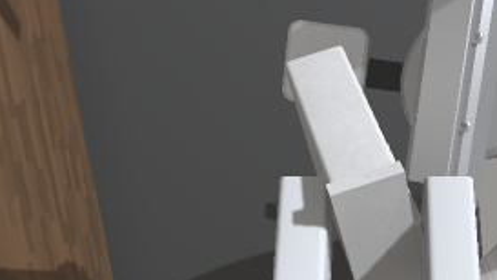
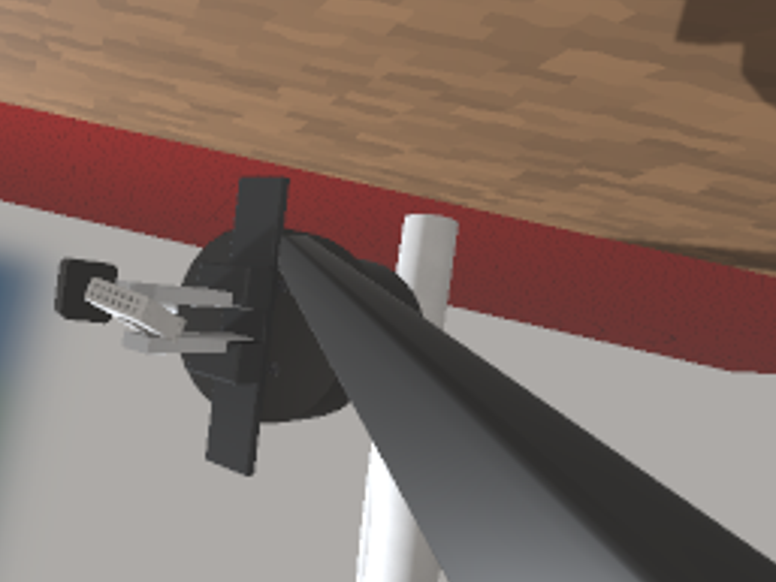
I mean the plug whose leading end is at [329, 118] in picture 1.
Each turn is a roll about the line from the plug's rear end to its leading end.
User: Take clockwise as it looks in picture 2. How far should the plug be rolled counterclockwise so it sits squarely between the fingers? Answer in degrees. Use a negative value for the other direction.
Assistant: +9
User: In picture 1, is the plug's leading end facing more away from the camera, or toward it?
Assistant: away
